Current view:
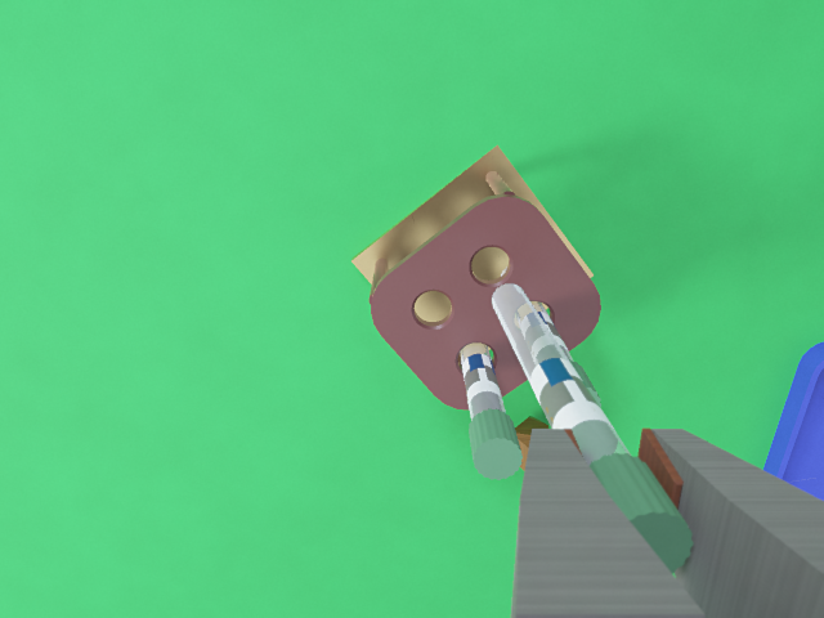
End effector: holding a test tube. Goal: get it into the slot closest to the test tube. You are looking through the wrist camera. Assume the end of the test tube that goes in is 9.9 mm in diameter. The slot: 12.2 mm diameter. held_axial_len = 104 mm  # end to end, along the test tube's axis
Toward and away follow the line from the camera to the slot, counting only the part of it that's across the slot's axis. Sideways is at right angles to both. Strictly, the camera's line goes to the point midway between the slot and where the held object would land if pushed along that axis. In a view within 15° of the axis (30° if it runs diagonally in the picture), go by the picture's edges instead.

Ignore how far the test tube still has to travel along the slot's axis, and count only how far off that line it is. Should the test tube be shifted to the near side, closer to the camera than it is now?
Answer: Yes

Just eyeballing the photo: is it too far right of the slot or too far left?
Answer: It's too far right.

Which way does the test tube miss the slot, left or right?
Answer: right

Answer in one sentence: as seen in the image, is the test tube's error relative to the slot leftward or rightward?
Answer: Its error is rightward.

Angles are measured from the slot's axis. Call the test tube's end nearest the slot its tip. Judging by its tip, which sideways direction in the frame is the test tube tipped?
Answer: Left

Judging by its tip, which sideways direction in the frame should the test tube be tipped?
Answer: Right

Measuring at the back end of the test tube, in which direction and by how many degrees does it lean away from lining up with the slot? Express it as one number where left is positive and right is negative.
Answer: -3°
